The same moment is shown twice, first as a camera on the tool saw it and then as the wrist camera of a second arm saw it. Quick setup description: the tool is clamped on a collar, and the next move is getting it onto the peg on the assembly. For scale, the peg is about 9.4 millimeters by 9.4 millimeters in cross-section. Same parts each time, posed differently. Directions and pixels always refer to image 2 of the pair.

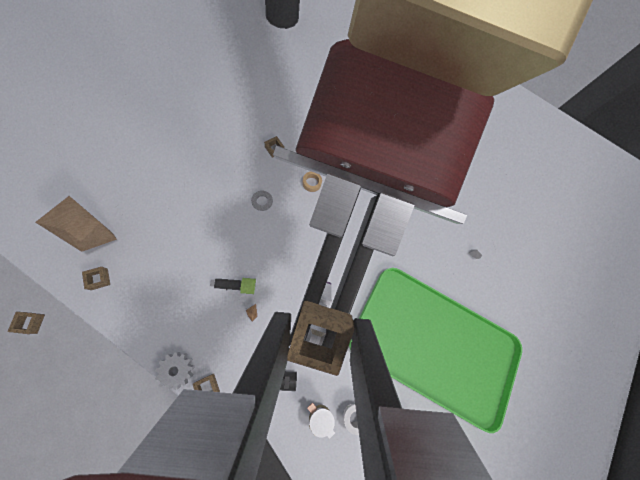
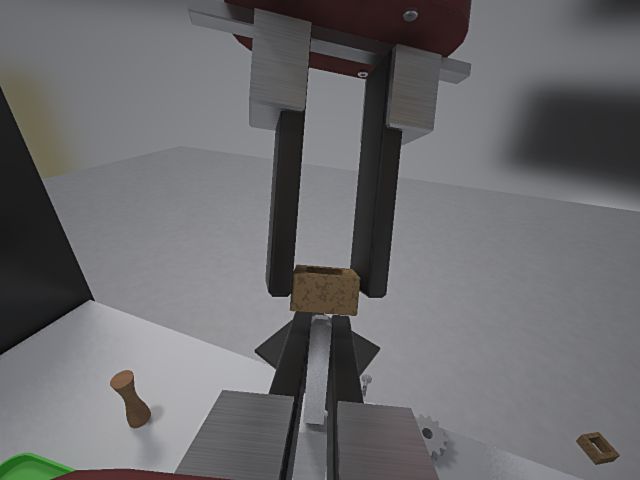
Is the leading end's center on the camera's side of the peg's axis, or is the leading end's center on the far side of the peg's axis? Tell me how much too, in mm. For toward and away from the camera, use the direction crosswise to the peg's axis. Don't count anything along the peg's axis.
10.3 mm to the camera's side

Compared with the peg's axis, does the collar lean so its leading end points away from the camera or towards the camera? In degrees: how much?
1 degree towards

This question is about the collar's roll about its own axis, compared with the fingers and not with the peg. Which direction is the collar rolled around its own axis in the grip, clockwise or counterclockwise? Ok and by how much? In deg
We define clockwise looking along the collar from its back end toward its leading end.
13 degrees clockwise

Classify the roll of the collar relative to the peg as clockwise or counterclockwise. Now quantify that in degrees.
3 degrees counterclockwise

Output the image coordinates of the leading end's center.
[322, 304]

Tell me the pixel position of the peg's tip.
[322, 317]

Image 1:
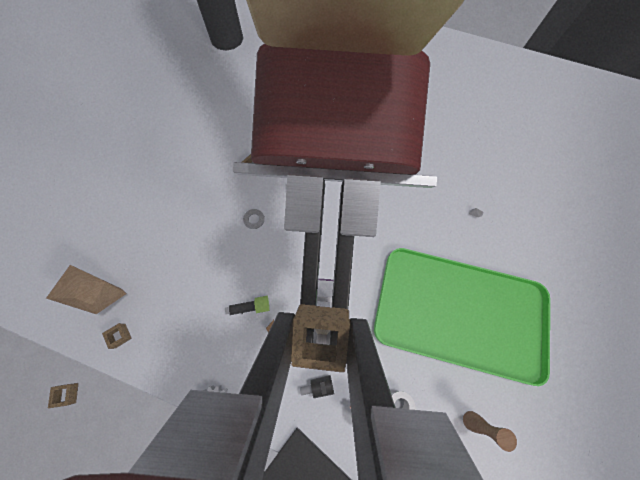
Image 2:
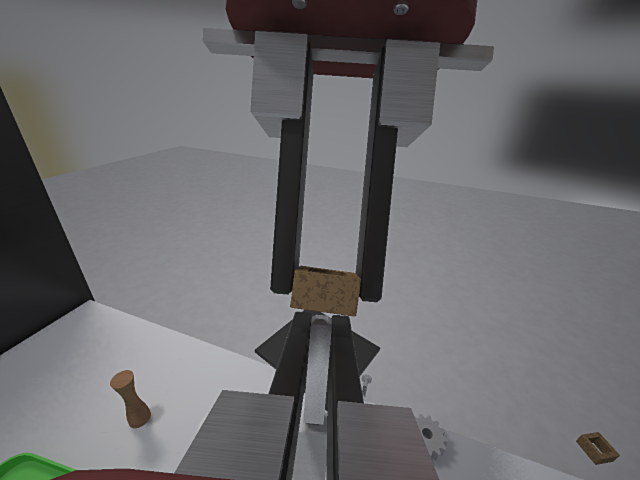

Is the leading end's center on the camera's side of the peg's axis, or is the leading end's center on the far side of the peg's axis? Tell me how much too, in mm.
9.0 mm to the camera's side

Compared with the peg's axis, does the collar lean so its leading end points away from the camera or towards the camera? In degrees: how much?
4 degrees towards

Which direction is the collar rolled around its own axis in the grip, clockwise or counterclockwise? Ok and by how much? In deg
0 degrees

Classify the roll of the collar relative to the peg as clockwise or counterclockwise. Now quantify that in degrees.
0 degrees

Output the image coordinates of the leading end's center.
[323, 305]

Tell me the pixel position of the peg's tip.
[322, 317]

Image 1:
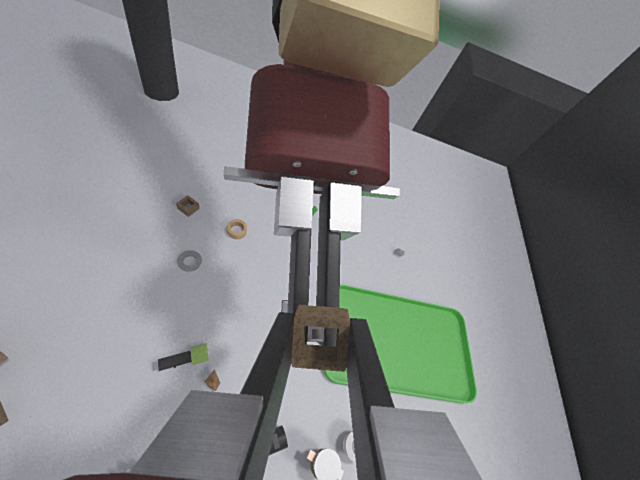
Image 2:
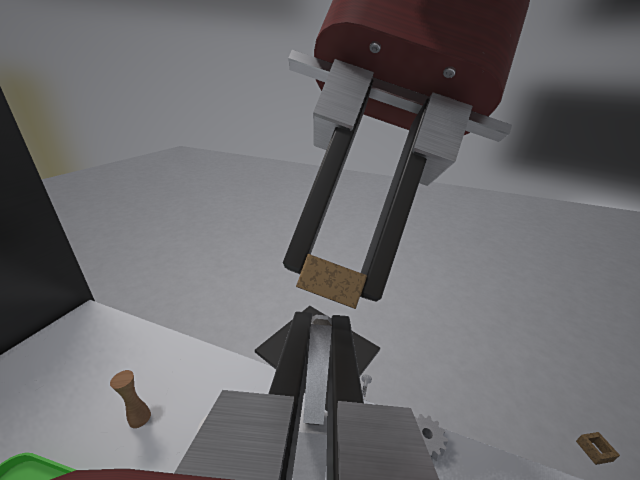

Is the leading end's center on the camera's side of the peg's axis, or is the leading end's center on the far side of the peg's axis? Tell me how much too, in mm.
4.0 mm to the camera's side

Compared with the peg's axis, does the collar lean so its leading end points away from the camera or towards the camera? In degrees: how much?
14 degrees towards

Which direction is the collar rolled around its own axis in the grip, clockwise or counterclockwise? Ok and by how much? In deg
0 degrees

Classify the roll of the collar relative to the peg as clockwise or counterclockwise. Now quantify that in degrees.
0 degrees

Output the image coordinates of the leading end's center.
[324, 296]

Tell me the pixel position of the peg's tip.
[322, 317]

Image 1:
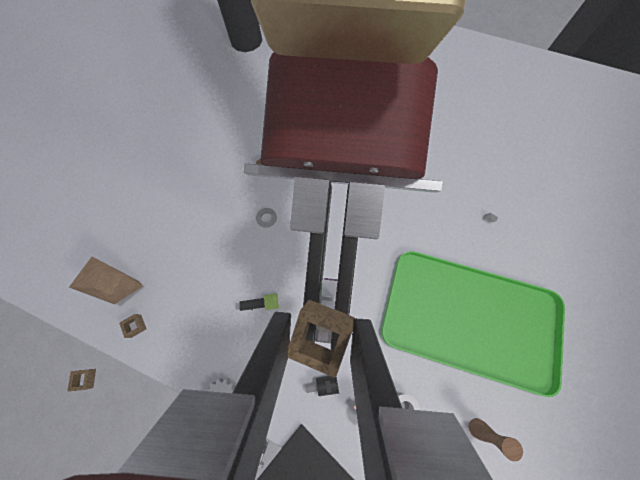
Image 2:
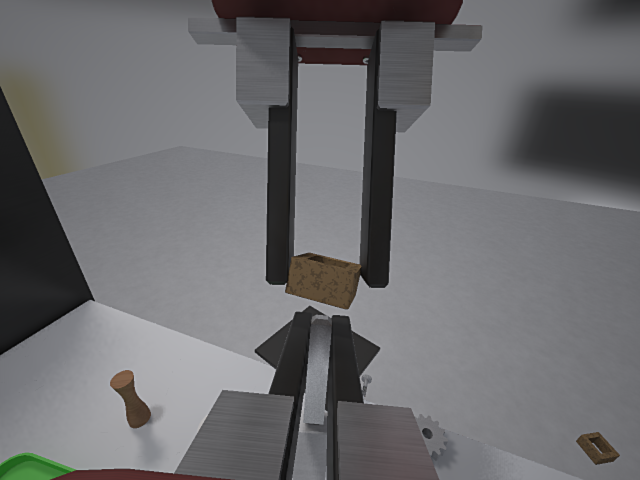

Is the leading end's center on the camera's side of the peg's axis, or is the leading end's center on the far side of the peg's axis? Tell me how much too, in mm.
9.4 mm to the camera's side

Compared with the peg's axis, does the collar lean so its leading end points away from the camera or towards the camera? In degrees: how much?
0 degrees

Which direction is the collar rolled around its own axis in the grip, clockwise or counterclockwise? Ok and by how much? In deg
14 degrees clockwise

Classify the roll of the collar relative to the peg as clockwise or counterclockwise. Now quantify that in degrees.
12 degrees clockwise

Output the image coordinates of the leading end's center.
[322, 294]

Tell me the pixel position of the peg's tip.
[322, 317]

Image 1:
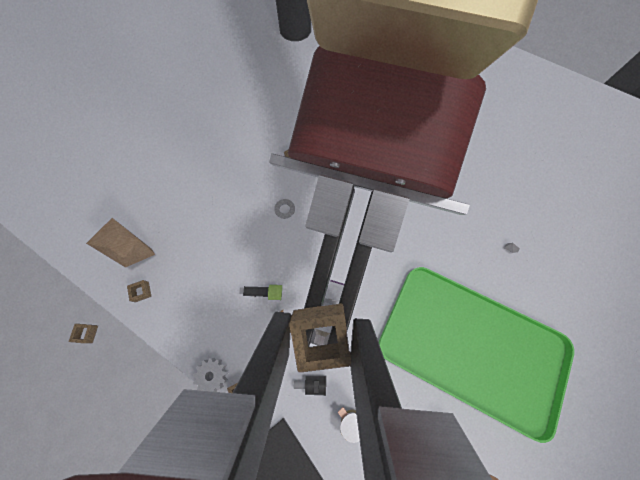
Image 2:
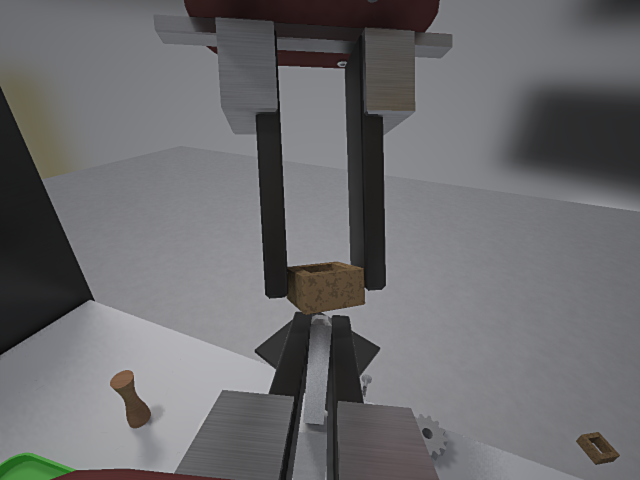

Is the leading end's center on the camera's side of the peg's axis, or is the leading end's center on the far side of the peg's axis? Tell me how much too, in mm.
10.5 mm to the camera's side

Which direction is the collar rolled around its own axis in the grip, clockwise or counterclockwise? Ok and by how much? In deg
12 degrees counterclockwise

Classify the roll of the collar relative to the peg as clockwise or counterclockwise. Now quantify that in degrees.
23 degrees counterclockwise

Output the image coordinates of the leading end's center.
[323, 301]

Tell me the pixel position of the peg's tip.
[322, 317]
